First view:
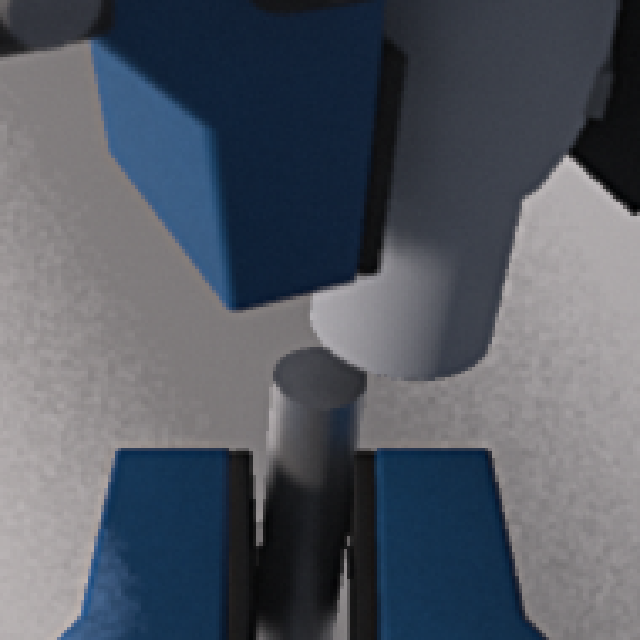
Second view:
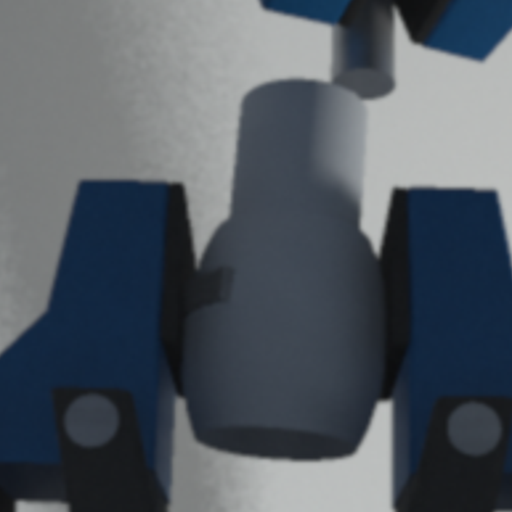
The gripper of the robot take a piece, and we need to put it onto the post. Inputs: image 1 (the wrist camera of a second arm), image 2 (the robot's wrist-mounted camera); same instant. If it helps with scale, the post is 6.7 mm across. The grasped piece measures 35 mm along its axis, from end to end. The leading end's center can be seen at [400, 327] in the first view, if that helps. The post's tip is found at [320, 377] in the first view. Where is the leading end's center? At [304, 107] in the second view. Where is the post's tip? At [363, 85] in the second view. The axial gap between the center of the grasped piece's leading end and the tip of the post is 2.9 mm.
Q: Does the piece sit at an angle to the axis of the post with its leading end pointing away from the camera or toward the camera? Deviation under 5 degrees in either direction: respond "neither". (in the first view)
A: neither

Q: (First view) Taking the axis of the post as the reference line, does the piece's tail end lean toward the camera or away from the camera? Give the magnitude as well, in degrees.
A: away, 3 degrees

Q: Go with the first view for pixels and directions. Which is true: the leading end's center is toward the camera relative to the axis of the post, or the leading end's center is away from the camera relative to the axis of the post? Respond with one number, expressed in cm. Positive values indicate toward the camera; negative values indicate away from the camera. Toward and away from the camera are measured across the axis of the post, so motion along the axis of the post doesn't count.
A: -0.3
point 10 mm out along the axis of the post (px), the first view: [332, 263]
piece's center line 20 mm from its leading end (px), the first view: [446, 77]
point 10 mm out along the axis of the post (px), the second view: [363, 171]
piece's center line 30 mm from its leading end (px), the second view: [280, 391]
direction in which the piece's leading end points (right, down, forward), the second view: [0.08, -0.96, 0.27]
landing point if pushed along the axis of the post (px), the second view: [304, 82]
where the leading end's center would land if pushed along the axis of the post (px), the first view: [396, 359]

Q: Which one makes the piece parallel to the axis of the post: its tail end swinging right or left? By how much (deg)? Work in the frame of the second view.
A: right, 3 degrees

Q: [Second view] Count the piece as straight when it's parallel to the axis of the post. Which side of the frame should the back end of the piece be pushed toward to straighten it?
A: Right
